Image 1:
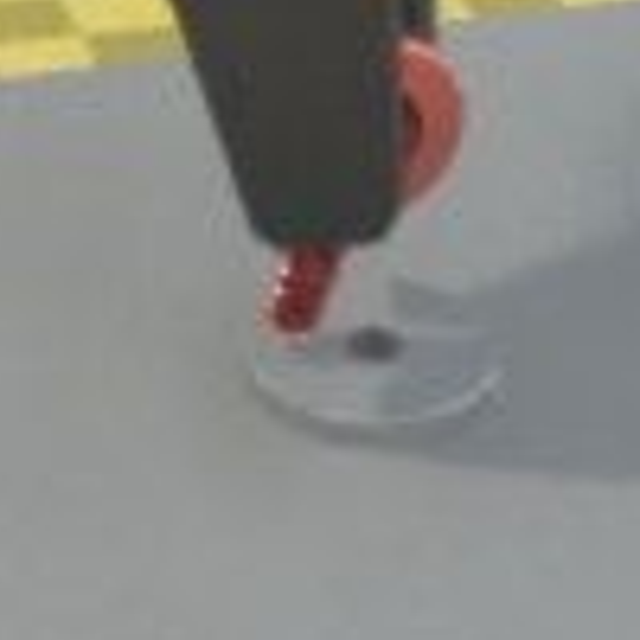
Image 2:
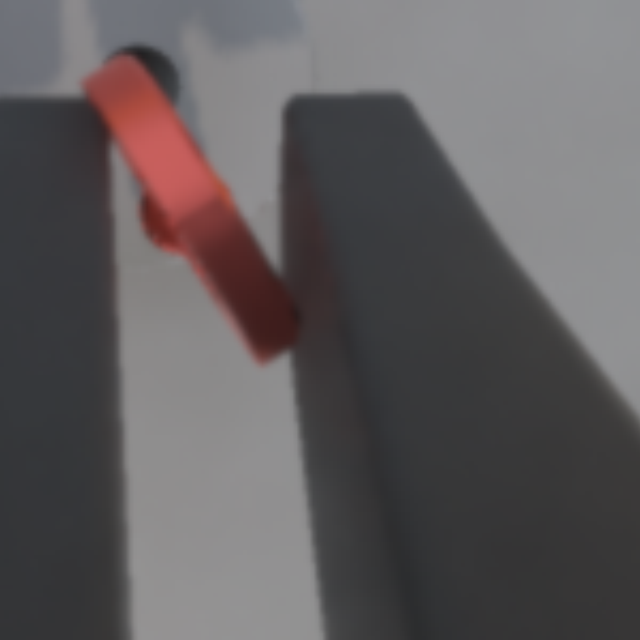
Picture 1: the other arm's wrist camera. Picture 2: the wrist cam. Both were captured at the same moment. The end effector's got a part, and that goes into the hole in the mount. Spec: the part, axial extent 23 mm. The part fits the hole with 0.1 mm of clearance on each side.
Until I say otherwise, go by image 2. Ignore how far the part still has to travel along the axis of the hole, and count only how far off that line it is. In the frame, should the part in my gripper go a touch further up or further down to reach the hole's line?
up
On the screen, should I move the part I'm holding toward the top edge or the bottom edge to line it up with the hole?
top
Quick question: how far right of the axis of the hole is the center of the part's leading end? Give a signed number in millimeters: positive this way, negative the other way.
1.7
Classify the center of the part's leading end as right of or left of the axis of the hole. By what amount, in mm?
1.7 mm right
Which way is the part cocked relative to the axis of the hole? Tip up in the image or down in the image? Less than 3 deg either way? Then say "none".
Down
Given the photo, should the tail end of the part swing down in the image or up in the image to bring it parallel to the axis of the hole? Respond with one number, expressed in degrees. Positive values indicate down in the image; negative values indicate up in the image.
14
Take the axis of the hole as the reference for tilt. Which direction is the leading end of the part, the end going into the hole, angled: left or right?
right
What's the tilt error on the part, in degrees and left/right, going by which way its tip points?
12° right
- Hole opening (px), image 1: (372, 344)
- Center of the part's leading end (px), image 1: (289, 323)
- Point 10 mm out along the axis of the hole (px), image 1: (380, 224)
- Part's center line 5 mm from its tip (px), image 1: (313, 261)
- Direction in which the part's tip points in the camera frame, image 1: [-0.32, 0.84, 0.44]
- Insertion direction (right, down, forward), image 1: [-0.03, 0.81, 0.59]
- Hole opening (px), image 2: (136, 89)
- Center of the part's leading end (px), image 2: (179, 211)
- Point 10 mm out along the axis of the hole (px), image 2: (189, 131)
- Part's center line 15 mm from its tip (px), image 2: (192, 208)
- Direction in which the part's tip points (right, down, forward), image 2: [0.02, 0.11, 0.99]
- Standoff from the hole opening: 1.8 mm
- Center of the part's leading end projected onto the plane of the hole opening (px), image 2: (170, 203)
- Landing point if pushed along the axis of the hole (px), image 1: (289, 344)
